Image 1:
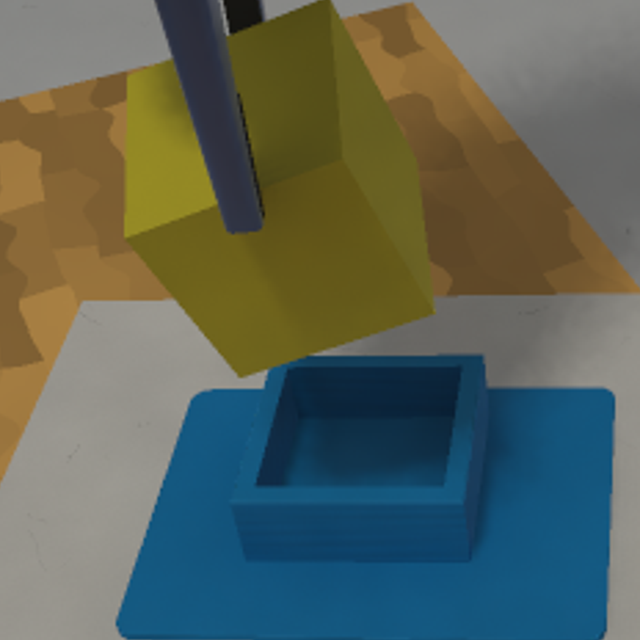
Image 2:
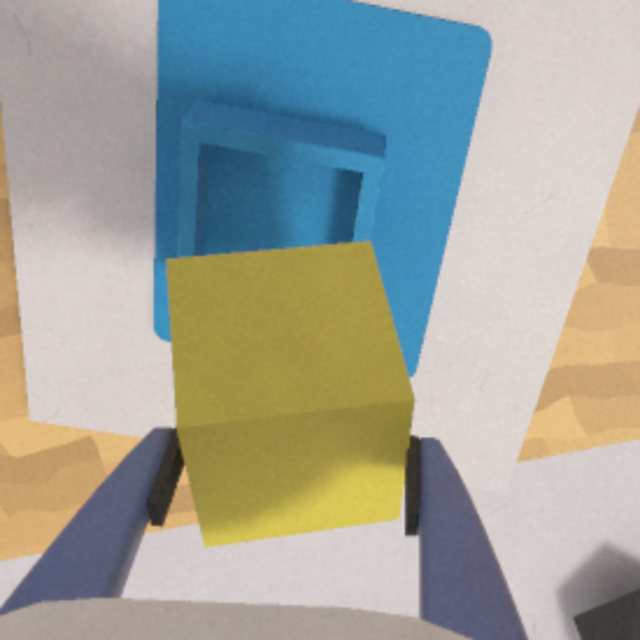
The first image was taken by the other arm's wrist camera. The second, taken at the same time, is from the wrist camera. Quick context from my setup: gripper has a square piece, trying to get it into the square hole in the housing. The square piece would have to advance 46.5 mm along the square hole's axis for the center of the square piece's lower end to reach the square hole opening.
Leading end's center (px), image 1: (330, 267)
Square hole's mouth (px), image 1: (362, 424)
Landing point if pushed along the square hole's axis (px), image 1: (361, 442)
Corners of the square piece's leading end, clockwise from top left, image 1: (234, 224), (416, 159), (435, 313), (240, 378)
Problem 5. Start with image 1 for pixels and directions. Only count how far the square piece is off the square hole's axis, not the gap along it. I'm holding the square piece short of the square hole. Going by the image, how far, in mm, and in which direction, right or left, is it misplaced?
1.0 mm, left
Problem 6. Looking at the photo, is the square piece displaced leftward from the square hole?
Yes
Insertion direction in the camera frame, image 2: [0.02, -0.59, 0.81]
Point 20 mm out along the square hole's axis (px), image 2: (263, 266)
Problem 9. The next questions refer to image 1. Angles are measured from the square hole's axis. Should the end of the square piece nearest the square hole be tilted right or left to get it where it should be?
left
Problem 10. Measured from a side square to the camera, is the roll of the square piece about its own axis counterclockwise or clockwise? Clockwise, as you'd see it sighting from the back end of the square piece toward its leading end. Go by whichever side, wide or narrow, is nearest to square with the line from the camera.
Clockwise
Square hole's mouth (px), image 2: (274, 234)
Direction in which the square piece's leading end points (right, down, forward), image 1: [0.34, 0.44, 0.83]
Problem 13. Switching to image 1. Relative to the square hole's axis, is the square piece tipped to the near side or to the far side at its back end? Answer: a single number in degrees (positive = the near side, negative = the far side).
12
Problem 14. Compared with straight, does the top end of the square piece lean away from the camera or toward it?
toward
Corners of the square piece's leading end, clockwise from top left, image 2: (165, 258), (370, 240), (363, 371), (192, 391)
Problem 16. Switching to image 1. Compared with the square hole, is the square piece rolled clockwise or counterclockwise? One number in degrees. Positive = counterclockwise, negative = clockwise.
8
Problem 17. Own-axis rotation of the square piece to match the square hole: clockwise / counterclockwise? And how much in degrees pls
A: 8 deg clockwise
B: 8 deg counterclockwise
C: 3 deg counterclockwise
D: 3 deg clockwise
A
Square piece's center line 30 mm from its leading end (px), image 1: (261, 164)
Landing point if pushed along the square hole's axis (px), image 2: (298, 235)
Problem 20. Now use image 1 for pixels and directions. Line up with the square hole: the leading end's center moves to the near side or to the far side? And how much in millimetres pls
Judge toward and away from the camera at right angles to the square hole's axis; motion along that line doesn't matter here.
Far side, 6.4 mm
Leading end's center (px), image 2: (275, 321)
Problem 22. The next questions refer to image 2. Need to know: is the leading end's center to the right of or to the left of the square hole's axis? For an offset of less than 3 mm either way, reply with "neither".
Right
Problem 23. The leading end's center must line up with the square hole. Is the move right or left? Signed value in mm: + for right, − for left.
-6.2
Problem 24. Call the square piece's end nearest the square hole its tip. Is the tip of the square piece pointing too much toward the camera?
Yes
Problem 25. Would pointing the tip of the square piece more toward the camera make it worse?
Yes
